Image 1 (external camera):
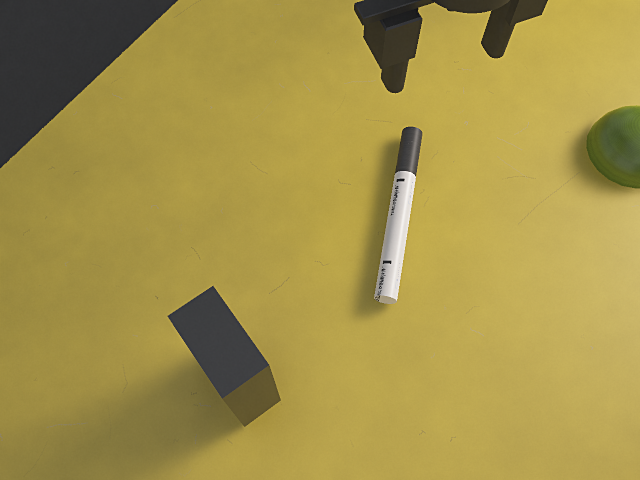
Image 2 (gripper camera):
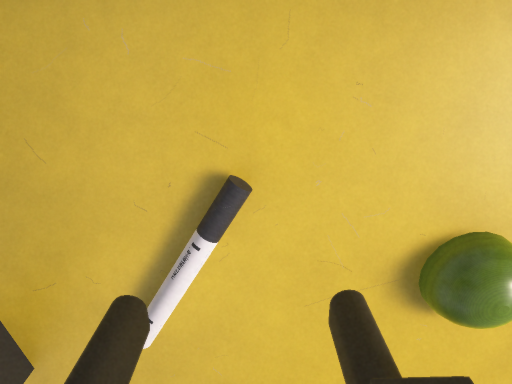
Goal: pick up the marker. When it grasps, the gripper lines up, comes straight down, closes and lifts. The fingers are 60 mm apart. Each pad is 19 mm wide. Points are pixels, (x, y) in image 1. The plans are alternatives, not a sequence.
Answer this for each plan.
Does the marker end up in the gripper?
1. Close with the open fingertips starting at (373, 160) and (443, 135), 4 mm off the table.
Yes
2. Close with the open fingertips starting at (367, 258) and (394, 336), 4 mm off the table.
No
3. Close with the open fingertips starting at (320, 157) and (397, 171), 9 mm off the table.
No
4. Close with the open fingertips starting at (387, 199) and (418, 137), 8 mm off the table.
No
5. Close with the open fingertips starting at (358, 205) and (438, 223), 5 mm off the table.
No
